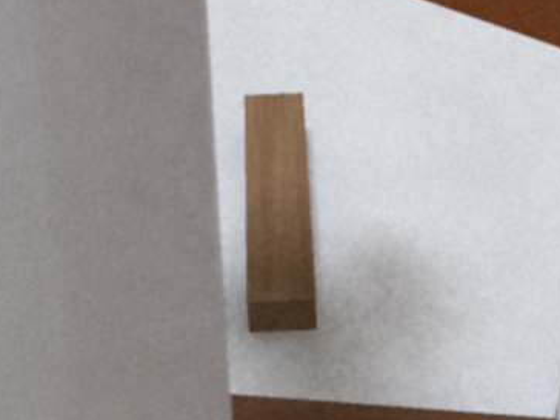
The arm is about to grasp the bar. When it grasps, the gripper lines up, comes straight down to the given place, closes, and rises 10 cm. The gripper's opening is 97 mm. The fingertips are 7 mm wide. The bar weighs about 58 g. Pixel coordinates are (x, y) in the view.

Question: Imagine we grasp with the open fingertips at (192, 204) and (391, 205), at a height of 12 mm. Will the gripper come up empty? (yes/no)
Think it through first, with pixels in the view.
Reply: Way in: clear.
The fingers overlap it by 12 mm from their tips.
Width at the pads: 31 mm
Once gripped, the pads press on it head-on.
Weight: about 58 g
Center of mass: (278, 204), 0 mm horizontally from the middle of where it's gripped
The pads can hold that.
Answer: no
